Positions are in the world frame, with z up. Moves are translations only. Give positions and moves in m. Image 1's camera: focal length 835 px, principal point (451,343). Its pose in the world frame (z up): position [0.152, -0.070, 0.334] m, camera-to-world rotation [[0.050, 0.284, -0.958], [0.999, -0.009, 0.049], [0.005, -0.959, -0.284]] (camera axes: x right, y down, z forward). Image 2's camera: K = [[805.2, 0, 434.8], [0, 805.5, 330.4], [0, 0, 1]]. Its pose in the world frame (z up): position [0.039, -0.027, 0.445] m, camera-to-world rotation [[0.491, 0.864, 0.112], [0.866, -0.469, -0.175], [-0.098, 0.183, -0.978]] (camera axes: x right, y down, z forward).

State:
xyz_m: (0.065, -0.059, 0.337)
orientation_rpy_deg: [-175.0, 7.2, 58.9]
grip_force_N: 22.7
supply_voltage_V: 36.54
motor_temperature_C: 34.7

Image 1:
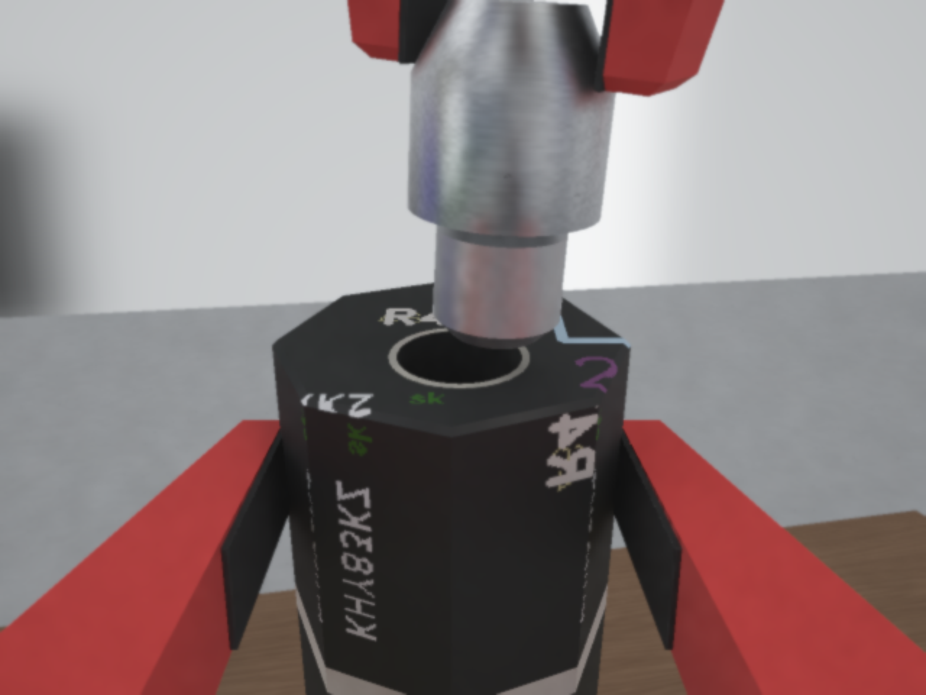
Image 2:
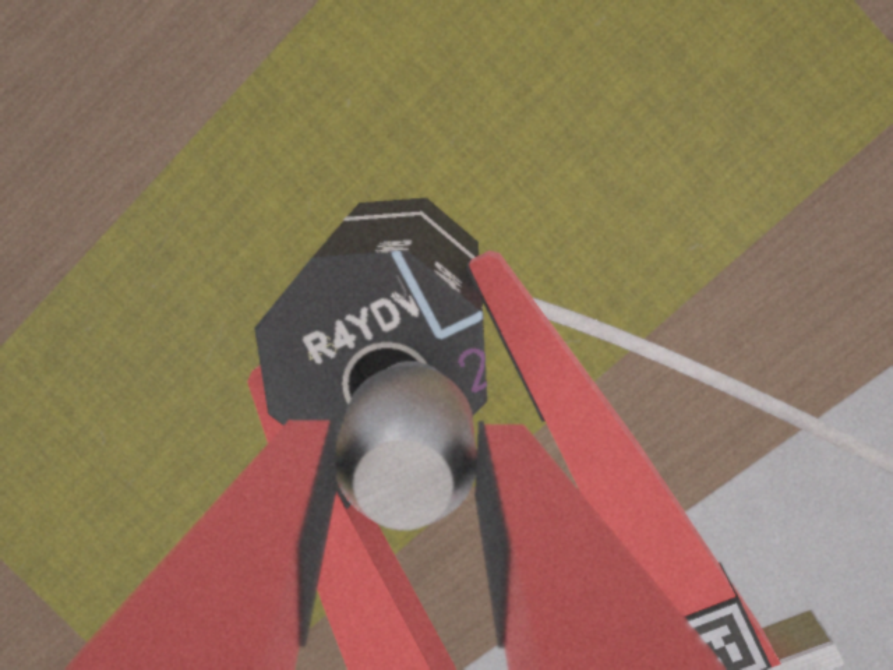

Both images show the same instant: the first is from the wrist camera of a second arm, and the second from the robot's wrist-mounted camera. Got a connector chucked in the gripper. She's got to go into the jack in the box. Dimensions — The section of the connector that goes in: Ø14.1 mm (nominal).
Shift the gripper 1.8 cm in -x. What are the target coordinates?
(0.047, -0.059, 0.337)

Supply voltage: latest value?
36.54 V

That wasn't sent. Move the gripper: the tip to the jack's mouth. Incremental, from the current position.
(-0.003, -0.004, -0.004)
